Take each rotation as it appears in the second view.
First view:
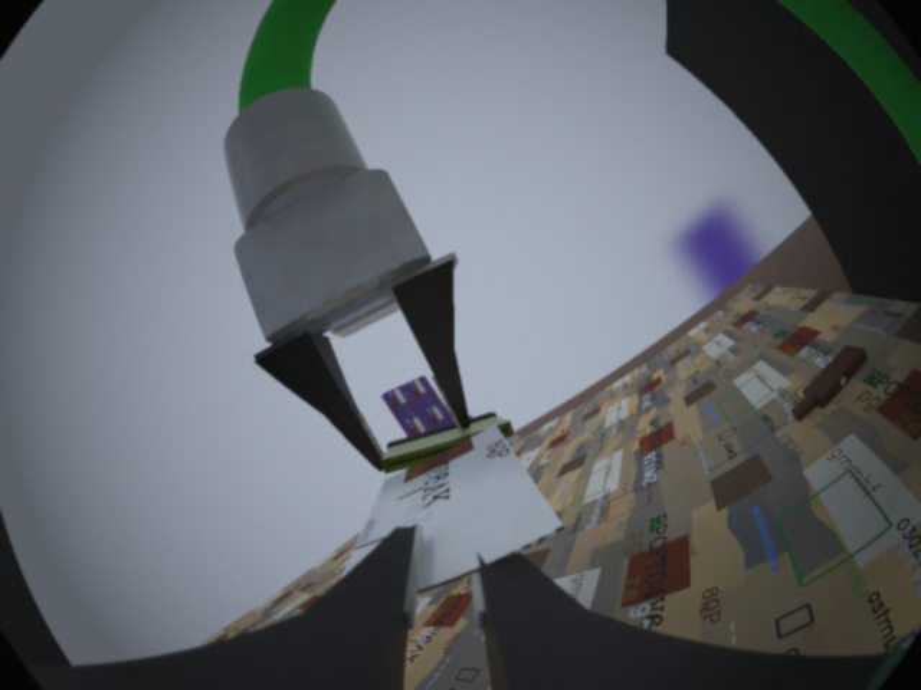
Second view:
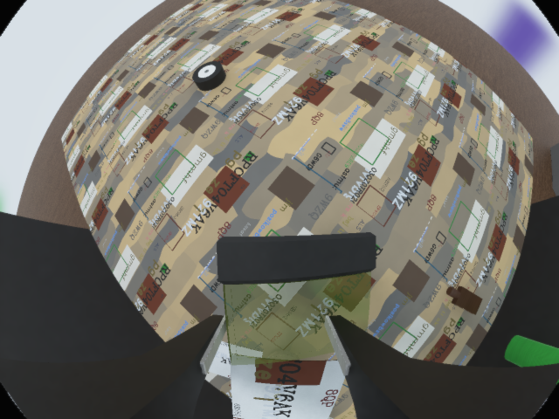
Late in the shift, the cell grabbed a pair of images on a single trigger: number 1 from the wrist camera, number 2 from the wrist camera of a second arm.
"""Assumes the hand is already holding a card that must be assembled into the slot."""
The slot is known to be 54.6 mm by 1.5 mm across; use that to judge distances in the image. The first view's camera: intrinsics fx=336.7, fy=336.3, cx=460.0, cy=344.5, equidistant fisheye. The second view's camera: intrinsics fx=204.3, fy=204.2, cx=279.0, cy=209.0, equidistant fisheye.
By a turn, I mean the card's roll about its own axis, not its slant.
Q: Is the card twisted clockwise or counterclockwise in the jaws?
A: Clockwise
